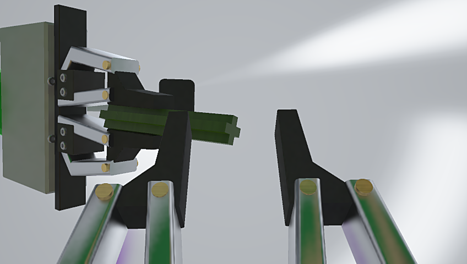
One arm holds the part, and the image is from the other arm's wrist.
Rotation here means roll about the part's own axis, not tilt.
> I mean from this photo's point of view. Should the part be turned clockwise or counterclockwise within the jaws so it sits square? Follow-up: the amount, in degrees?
15.6° counterclockwise
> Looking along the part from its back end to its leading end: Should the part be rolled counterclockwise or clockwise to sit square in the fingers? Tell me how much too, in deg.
15.6° clockwise
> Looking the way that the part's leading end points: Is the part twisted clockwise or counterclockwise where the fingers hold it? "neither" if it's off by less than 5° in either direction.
counterclockwise
